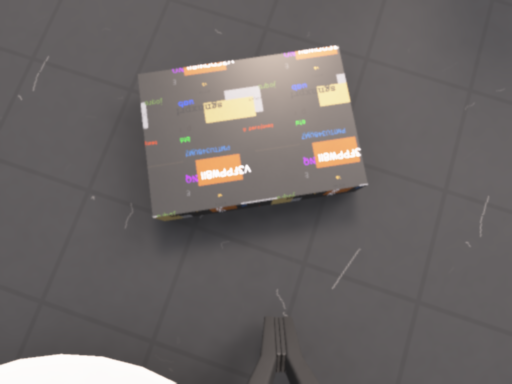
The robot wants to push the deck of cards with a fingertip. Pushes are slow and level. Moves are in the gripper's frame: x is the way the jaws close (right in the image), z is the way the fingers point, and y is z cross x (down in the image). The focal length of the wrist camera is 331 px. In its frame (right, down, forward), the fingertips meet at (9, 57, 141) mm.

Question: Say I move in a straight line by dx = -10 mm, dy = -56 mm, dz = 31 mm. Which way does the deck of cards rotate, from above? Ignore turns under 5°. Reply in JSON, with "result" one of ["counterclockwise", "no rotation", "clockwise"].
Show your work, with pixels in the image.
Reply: The push goes from (278, 325) to (257, 178).
In the image, it goes mostly up.
The center of mass is at (250, 134).
The push's line passes through the center of mass.
Pushing up, through the center of mass, slides it with almost no turn.
Answer: {"result": "no rotation"}

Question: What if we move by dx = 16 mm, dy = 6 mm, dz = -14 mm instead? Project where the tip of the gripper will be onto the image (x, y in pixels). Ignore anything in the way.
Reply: (320, 364)

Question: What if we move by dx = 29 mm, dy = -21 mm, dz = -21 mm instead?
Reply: (366, 321)
